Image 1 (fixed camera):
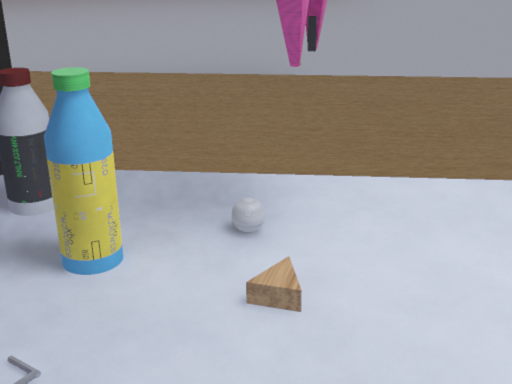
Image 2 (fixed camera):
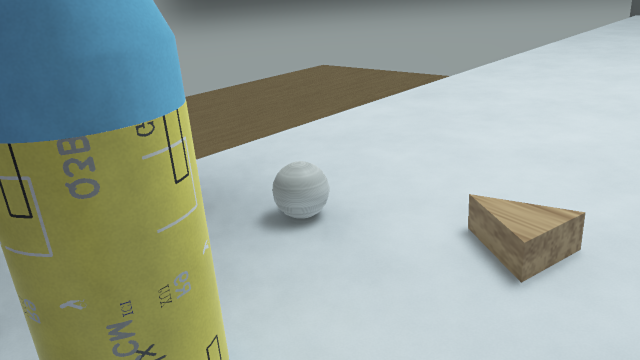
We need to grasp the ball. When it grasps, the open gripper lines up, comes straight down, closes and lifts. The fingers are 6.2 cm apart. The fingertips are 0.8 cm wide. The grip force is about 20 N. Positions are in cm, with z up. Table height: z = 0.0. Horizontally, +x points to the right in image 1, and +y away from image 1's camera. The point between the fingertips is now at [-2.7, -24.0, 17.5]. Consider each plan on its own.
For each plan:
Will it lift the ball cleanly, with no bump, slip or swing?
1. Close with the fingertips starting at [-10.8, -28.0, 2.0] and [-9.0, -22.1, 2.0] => No.
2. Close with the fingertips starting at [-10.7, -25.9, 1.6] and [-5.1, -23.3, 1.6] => Yes.
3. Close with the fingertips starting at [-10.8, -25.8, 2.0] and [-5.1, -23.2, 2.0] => Yes.
